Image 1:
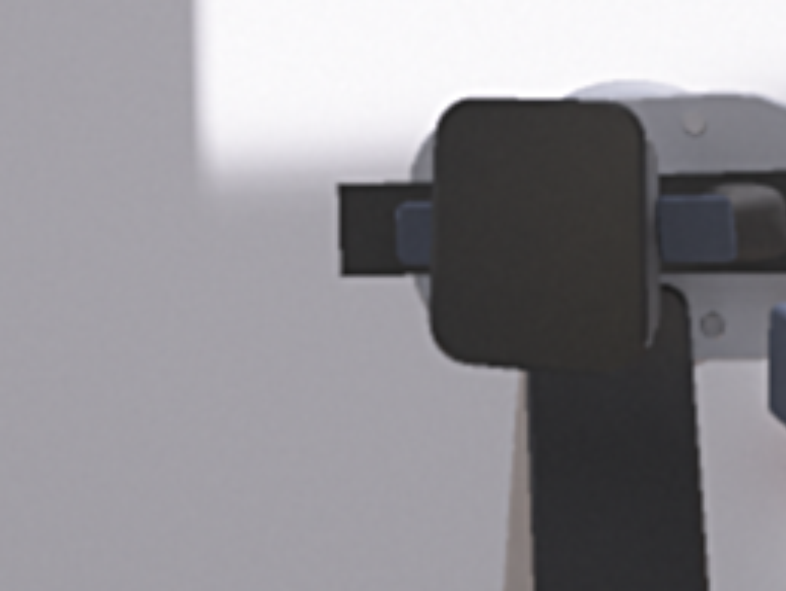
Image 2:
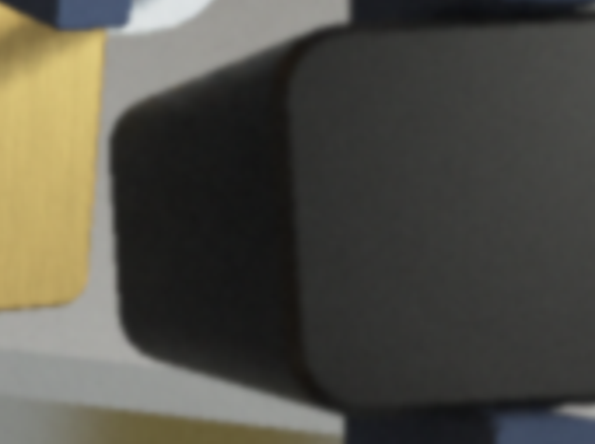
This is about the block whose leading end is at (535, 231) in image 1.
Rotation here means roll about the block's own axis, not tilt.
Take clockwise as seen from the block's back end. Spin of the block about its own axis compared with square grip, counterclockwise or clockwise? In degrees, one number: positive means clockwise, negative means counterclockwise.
-4
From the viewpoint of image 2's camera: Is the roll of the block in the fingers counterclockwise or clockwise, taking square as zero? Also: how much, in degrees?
Counterclockwise, 4 deg
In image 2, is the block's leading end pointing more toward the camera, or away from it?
Away
